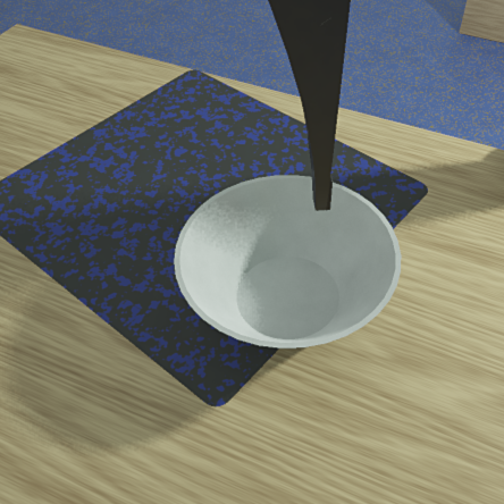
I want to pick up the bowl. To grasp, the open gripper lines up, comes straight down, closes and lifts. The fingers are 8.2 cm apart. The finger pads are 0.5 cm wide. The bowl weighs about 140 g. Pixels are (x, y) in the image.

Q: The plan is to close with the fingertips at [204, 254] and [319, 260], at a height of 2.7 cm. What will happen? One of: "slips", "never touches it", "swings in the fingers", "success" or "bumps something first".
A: bumps something first
